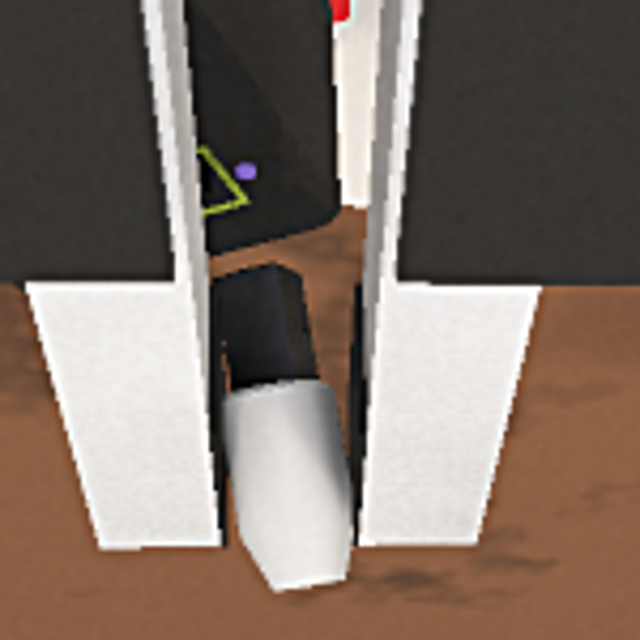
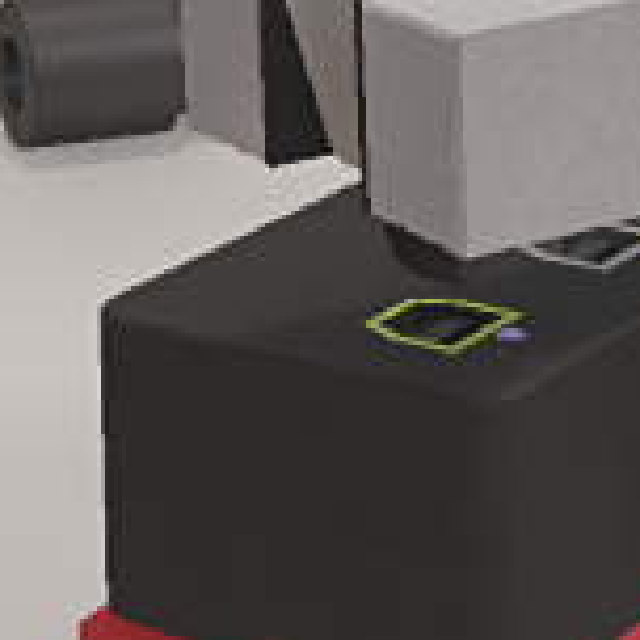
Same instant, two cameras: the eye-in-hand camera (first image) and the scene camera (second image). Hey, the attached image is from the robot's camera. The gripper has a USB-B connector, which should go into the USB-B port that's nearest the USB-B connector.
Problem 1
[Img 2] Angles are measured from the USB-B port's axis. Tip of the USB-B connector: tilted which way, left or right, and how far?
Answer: 13° to the right
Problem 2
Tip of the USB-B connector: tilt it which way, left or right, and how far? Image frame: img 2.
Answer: 13° to the left
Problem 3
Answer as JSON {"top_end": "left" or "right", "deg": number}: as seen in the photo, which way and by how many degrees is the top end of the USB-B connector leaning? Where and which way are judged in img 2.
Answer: {"top_end": "left", "deg": 13}
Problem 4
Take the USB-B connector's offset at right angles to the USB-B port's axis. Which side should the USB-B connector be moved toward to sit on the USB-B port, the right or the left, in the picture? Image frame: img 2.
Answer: left
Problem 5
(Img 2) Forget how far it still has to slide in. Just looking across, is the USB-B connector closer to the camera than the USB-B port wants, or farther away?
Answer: closer
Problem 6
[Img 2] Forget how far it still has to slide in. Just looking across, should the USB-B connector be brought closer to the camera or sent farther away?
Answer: farther away
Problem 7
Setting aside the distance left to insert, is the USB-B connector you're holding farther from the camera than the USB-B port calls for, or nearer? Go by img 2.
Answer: Nearer
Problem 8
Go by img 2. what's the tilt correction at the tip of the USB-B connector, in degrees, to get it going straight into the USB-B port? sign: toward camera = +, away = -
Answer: +19°
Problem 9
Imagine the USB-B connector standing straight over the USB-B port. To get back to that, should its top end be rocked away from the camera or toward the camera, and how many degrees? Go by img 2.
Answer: Away from the camera, 19 degrees.
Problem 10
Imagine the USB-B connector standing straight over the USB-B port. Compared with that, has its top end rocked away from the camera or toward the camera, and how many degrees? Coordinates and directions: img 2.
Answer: Toward the camera, 19 degrees.
